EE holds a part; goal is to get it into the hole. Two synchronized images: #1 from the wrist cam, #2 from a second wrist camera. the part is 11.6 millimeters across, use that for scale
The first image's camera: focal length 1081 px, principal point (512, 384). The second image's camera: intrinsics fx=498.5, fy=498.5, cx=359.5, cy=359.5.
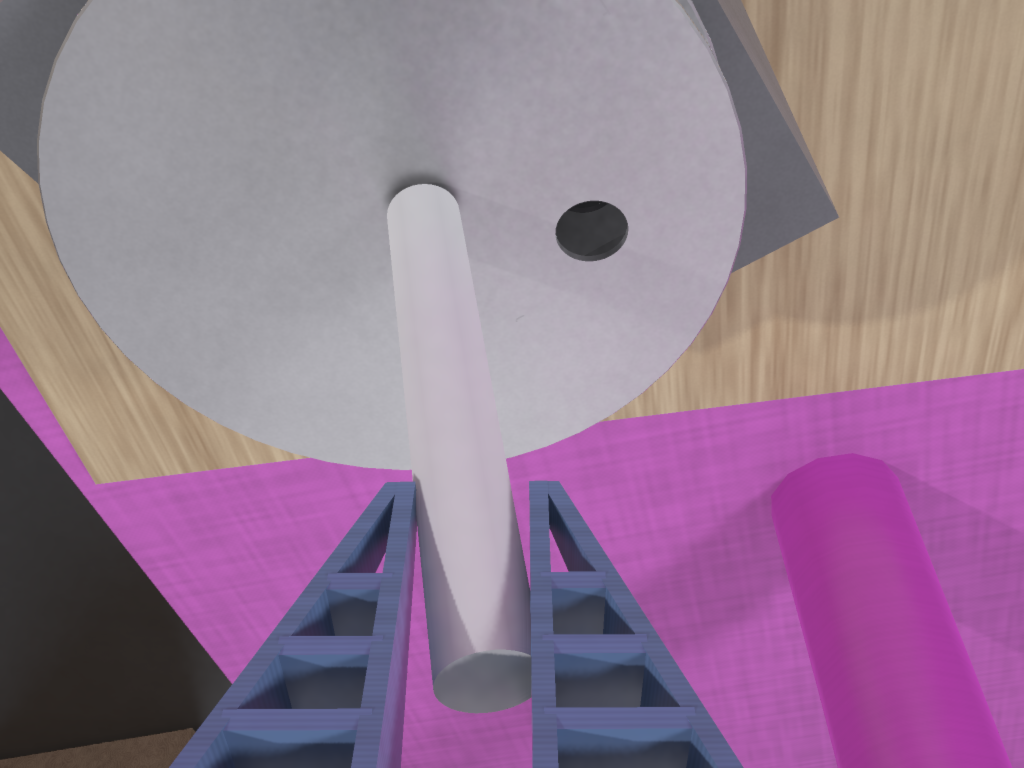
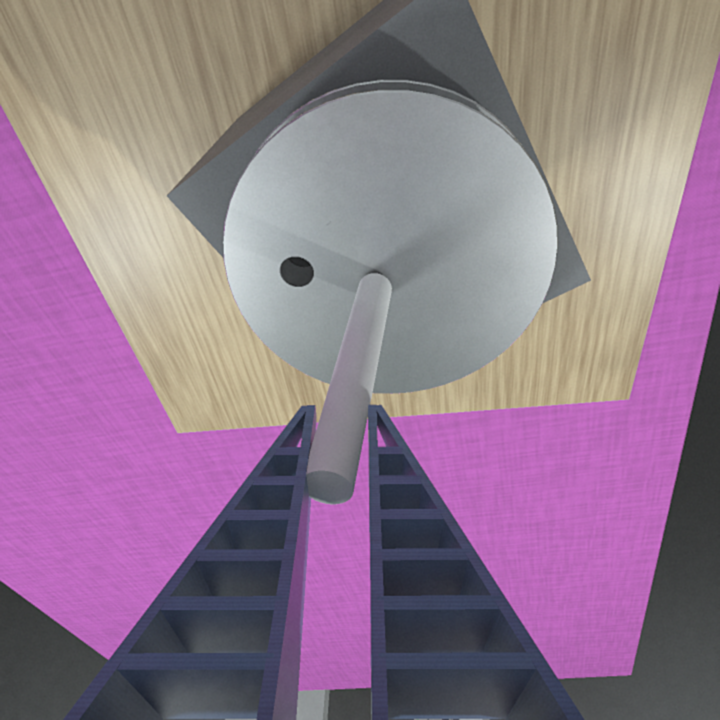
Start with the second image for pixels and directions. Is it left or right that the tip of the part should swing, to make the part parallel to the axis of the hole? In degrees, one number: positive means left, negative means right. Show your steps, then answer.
Tip at (375, 288)
50 mm back along its center line: (352, 381)
If it were straight, that would be at (372, 382)
The difference has a component of 19.6 px left
At about 3.67 px/mm, that's 19.6 / 3.67 = 5.3 mm
Its rear end leans asin(5.3 / 50) = 6° that way, so its tip points right
Answer: +6
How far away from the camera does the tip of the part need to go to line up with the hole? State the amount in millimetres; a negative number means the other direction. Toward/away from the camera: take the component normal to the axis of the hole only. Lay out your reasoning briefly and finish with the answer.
The second image: tip at (375, 288), hole at (296, 272)
The first image: tip at (423, 215), hole at (591, 231)
Let g be the gap along the axis, d the offset away from the second image's camera, and s the offset to the right in the second image
s ≈ 27.8 mm
In the second image it looks -2.5 mm out along the axis: 0.5 g + 0.85 d - 0.13 s = -2.5
In the first image it looks -6.8 mm out along the axis: 0.57 g - 0.77 d - 0.27 s = -6.8
Solving: g = 1.7 mm, d = 0.3 mm
Answer: -0.3
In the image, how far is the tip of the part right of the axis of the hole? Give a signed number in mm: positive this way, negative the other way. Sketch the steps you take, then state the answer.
Tip at (375, 288), hole at (296, 272)
Gap along the axis ≈ 1.7 mm
Pushed straight in, it lands at (375, 285)
Its miss has a component of 79.6 px right
Scale that way ≈ 2.87 px/mm
Offset = 79.6 / 2.87 = 27.7 mm
Answer: +27.7
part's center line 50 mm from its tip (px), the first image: (454, 436)
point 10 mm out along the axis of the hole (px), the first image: (597, 267)
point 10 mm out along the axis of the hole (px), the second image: (292, 286)
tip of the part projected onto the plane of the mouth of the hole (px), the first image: (423, 209)
